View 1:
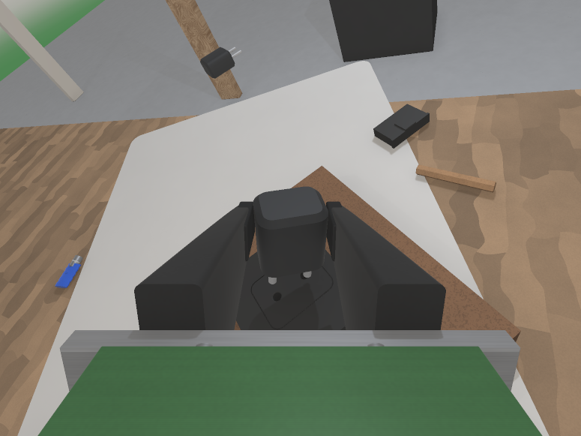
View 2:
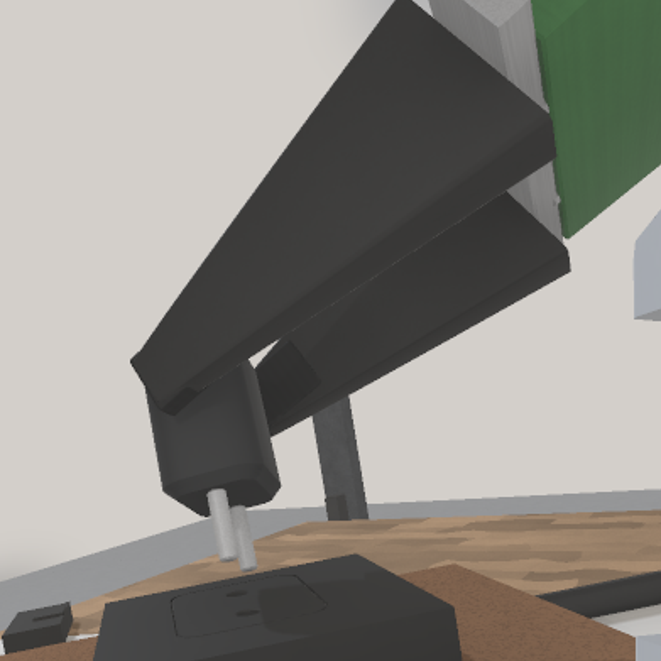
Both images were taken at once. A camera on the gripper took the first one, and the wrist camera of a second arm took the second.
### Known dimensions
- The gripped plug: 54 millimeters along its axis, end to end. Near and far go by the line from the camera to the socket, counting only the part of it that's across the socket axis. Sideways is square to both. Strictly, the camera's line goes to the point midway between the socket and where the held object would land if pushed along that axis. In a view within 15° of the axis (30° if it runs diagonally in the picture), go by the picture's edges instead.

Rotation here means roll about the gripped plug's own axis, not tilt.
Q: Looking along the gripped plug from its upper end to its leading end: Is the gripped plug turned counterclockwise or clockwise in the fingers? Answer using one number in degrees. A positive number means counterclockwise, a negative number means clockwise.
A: 13
